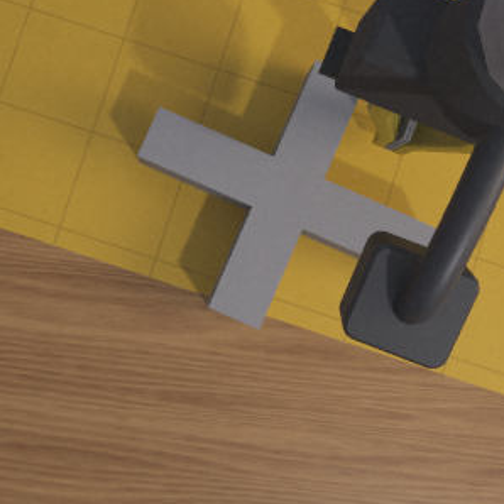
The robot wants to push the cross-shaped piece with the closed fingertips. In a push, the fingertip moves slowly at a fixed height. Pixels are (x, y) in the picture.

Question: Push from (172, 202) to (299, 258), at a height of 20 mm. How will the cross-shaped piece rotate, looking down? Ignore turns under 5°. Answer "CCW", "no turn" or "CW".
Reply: CCW

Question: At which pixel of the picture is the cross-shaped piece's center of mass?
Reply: (284, 195)
